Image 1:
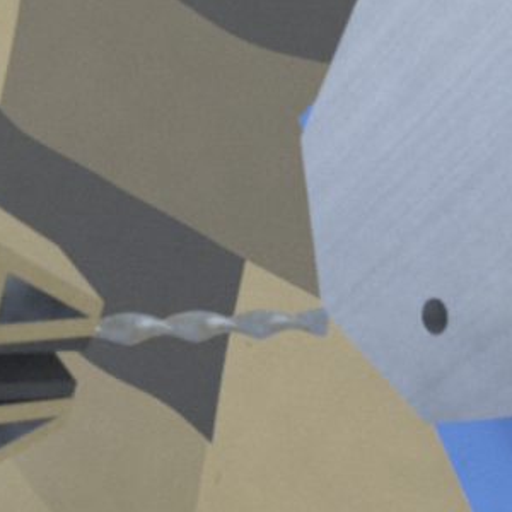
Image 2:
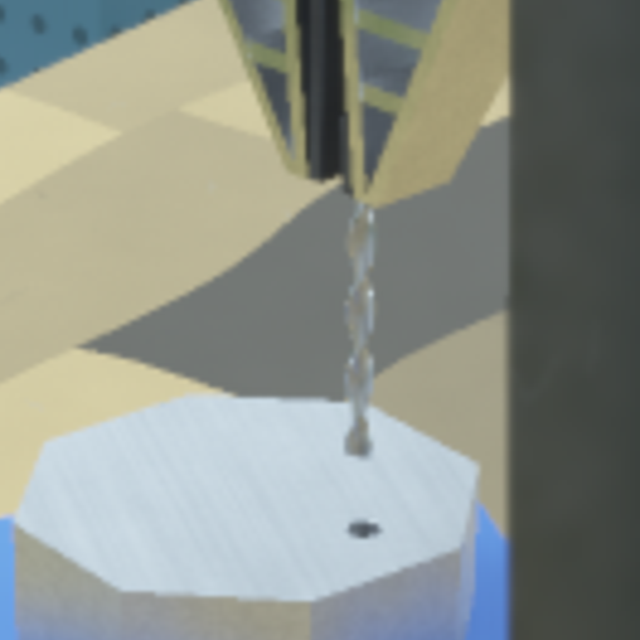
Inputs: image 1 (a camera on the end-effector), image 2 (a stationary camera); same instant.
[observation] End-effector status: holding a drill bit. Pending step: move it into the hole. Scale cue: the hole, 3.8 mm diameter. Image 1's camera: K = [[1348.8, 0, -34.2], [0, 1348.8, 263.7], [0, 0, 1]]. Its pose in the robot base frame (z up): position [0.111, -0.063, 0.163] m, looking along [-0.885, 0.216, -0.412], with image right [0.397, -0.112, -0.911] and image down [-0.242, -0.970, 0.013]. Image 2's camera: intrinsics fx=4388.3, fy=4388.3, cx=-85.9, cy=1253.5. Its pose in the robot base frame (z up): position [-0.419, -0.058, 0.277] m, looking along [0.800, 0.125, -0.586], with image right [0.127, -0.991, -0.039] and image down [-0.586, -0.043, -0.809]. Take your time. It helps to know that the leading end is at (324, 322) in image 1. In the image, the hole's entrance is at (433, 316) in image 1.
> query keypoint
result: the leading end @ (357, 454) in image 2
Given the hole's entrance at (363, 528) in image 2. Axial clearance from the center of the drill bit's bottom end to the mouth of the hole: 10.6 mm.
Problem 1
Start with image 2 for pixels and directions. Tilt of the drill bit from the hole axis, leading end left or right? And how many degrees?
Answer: 0°
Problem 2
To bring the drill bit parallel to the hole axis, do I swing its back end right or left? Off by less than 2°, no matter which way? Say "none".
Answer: none
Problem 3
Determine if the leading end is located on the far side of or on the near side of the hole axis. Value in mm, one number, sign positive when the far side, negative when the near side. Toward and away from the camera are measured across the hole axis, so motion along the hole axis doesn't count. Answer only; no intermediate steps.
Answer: -4.0
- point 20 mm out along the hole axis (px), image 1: (273, 322)
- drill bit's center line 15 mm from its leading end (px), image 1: (199, 326)
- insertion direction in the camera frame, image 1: [0.91, -0.01, 0.41]
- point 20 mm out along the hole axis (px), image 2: (367, 354)
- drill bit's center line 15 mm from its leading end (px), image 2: (360, 320)
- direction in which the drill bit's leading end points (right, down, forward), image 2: [0.04, 0.81, 0.59]
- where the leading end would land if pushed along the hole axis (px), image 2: (355, 546)
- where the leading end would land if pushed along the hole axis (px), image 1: (405, 319)
